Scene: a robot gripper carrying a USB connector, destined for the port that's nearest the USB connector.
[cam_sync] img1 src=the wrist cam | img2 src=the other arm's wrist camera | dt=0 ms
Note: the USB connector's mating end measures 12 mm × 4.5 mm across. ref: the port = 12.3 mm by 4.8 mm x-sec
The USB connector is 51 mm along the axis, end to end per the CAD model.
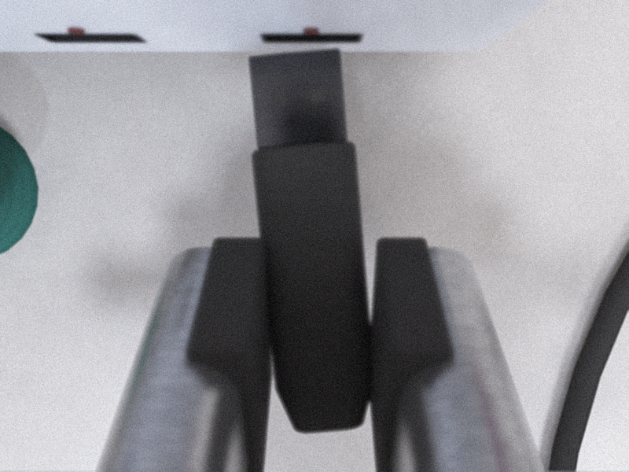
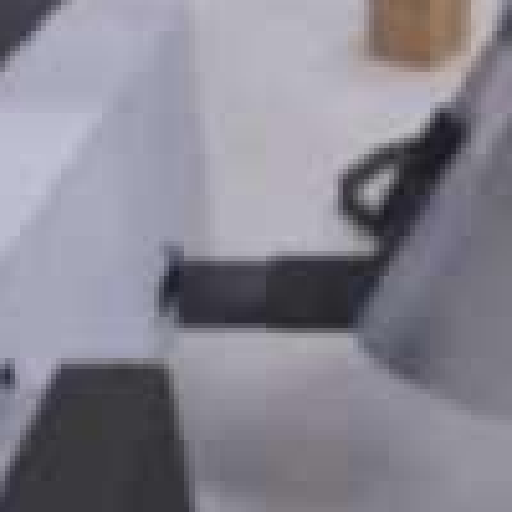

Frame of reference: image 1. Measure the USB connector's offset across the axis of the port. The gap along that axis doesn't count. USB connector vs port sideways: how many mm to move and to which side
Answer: 2.3 mm, right
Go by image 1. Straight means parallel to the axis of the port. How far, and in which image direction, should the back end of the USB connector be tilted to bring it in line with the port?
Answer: 5° to the left
